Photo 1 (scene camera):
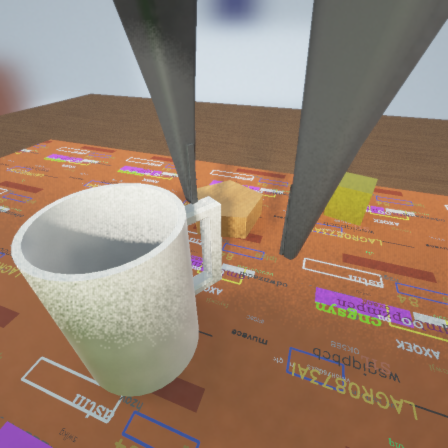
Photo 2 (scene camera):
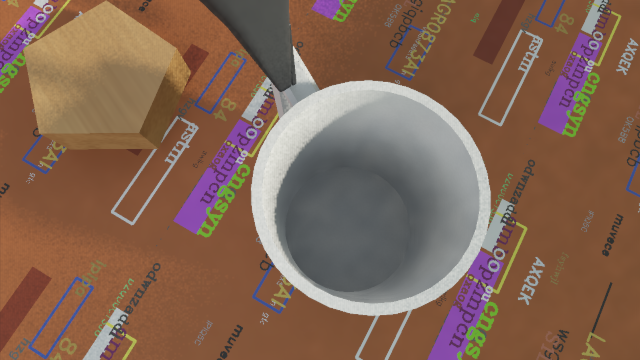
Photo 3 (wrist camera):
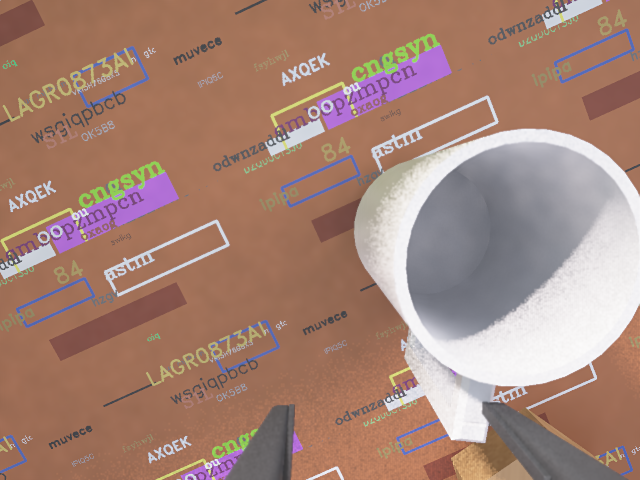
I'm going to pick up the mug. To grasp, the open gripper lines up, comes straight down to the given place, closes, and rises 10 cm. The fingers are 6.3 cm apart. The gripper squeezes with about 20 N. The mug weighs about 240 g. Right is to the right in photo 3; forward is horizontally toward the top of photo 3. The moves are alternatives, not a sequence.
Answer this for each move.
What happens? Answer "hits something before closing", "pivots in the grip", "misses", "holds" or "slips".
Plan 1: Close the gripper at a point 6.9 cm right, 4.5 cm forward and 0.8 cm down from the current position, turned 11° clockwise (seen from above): holds
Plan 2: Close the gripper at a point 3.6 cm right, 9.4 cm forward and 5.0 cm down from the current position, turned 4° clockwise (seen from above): slips
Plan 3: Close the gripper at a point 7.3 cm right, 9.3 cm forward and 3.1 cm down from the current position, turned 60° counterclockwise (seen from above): holds
